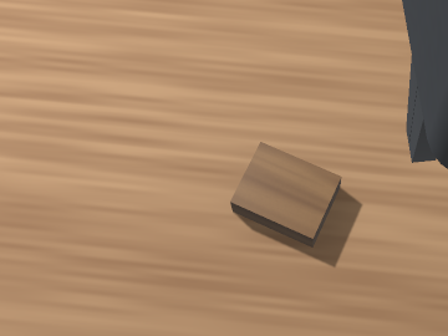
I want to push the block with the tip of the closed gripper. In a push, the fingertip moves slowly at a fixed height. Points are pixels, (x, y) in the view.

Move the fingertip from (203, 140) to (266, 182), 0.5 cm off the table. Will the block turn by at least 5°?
No
